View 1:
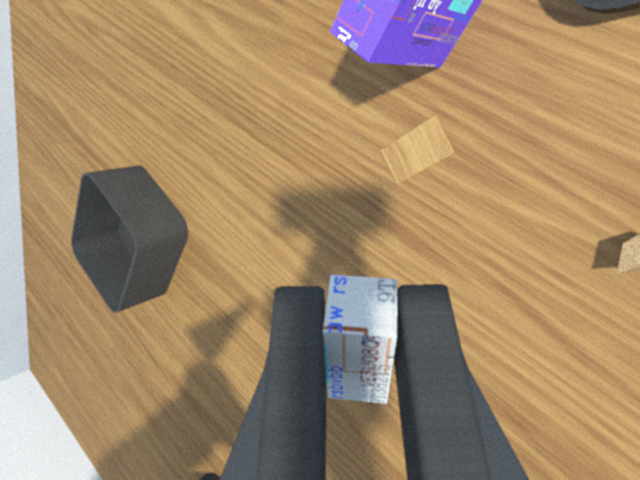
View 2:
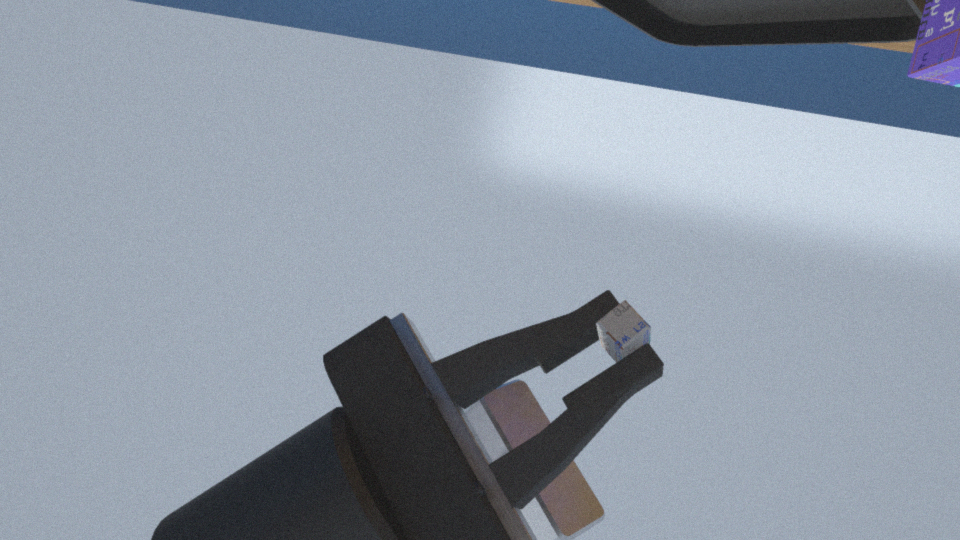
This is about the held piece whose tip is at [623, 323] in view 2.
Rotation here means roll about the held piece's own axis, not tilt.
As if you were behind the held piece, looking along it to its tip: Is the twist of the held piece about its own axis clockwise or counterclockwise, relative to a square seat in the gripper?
Clockwise
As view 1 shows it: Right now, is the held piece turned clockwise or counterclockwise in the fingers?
Clockwise
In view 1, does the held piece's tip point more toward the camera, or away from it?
Away
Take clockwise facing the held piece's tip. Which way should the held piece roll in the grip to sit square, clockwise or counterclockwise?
Clockwise
